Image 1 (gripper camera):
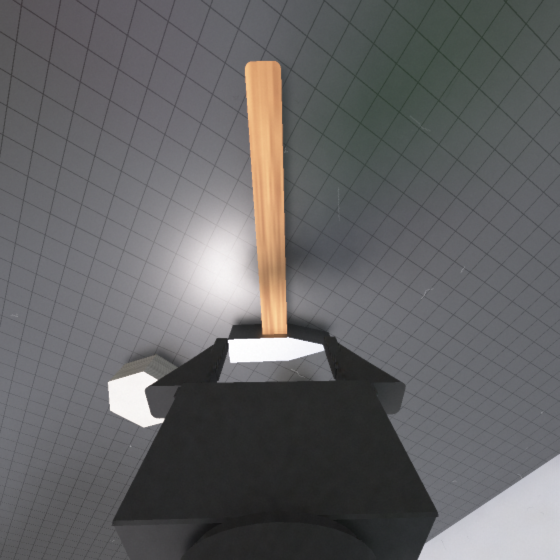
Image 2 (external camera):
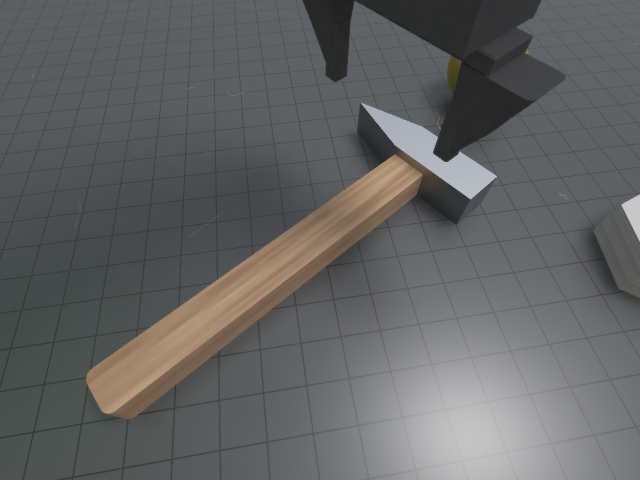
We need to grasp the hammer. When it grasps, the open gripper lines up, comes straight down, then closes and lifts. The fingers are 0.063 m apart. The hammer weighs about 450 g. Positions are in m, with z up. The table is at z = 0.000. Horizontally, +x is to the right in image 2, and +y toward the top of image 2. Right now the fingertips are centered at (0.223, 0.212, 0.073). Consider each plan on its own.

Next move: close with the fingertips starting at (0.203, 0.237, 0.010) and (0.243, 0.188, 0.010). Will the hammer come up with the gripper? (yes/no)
yes

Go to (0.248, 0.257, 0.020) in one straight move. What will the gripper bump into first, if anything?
The hammer
